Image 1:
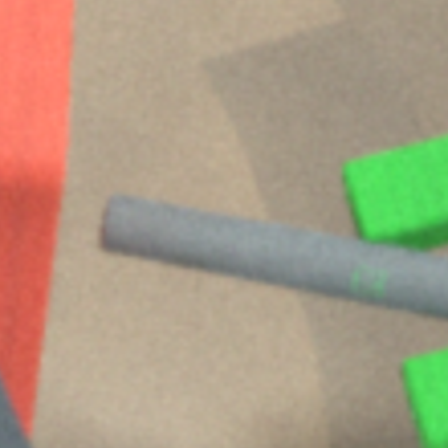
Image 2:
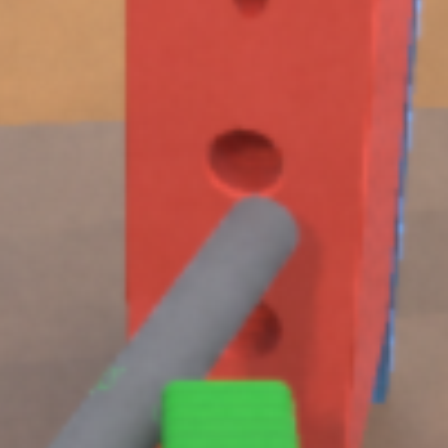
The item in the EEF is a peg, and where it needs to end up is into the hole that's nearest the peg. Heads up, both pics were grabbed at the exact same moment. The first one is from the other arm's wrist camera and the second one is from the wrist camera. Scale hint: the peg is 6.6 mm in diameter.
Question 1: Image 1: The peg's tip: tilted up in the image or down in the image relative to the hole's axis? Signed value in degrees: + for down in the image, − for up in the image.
-8
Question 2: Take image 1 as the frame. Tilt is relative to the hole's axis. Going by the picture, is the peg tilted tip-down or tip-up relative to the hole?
tip-up
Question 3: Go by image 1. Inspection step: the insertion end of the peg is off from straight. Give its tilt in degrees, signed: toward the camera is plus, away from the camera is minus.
-9°
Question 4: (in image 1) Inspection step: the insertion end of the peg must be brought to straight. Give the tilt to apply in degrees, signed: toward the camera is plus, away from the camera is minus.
9°
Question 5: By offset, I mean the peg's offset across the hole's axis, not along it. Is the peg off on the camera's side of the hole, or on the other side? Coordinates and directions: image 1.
the other side
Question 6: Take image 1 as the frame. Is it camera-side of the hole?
No.
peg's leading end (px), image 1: (103,221)
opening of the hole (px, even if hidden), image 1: (49,236)
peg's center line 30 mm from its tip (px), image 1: (379,275)
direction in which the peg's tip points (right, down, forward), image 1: [-0.97, -0.20, 0.17]
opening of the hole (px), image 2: (244,164)
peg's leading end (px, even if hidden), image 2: (265,224)
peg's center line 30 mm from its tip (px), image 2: (122,422)
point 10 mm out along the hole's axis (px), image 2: (222,231)
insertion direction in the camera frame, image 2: [0.23, -0.47, 0.85]
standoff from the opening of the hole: 0.0059 m
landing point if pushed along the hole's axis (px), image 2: (277,185)
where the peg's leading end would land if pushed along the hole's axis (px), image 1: (49,218)
